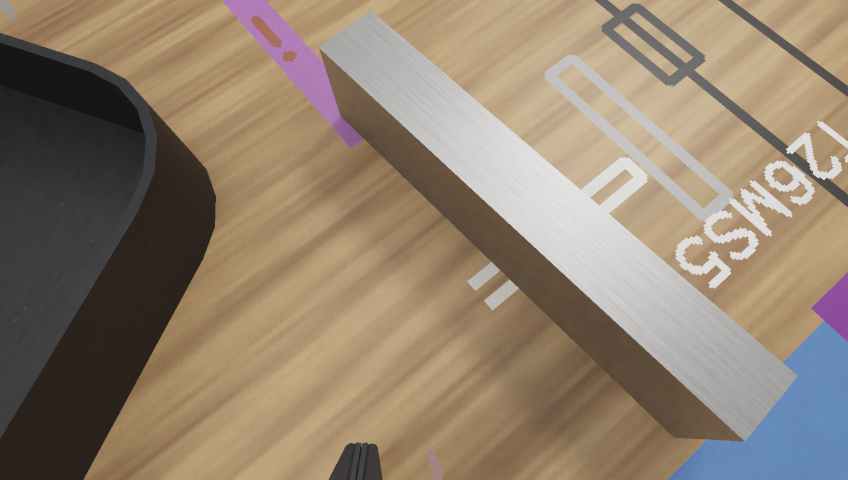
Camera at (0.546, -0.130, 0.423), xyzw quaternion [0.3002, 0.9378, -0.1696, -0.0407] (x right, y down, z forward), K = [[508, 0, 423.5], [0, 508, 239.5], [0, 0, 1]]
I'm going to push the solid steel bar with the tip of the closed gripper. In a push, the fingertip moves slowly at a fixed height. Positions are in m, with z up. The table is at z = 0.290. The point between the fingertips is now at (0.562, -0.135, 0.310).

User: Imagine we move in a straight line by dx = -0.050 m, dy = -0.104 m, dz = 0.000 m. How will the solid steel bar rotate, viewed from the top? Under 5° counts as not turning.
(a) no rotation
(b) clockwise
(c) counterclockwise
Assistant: a

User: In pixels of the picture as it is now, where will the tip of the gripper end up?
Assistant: (312, 17)
